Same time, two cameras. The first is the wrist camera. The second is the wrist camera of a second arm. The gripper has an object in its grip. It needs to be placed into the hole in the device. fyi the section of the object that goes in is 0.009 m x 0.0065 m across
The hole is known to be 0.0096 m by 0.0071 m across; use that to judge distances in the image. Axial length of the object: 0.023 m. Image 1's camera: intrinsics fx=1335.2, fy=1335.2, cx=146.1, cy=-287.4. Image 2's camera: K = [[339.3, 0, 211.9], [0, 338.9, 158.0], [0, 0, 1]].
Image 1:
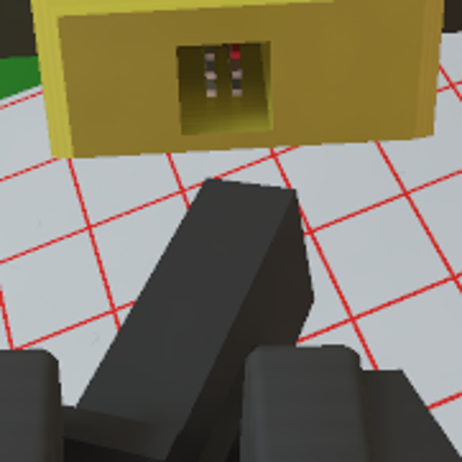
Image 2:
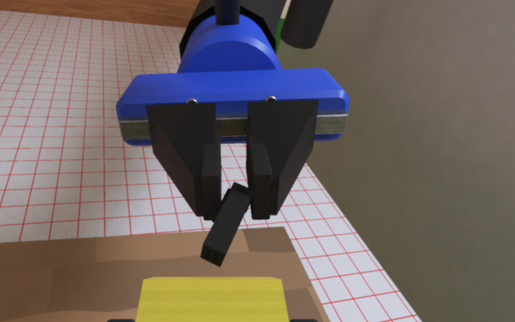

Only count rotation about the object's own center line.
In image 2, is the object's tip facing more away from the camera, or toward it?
Toward
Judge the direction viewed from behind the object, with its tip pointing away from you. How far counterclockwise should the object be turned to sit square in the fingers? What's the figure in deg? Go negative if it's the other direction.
-10
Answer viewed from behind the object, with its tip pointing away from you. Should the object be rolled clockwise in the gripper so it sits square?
Yes
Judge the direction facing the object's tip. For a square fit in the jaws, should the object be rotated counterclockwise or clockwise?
Counterclockwise
